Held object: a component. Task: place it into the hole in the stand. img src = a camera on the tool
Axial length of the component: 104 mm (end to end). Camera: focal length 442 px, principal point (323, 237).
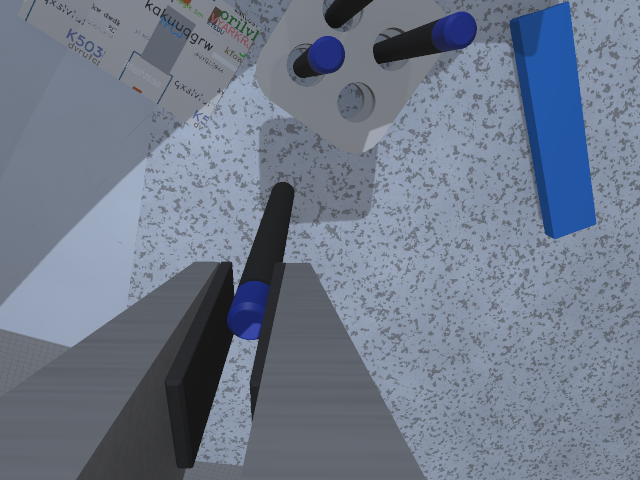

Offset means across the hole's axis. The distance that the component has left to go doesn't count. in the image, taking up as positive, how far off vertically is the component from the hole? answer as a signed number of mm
-30 mm
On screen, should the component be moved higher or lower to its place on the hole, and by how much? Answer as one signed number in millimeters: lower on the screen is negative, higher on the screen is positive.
+30 mm
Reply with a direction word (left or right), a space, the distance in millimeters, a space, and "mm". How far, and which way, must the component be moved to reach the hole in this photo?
right 29 mm
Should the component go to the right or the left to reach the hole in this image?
The right
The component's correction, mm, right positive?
29 mm
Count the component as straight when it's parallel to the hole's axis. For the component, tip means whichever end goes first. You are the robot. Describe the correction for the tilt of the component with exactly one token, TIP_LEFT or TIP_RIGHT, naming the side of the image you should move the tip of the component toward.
TIP_LEFT
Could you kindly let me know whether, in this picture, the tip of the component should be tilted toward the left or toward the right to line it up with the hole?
The tip should be tilted toward the left.
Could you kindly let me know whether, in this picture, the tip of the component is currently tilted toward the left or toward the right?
The tip is tilted toward the right.
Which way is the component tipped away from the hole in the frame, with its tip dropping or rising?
rising
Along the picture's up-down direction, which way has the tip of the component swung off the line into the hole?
Upward
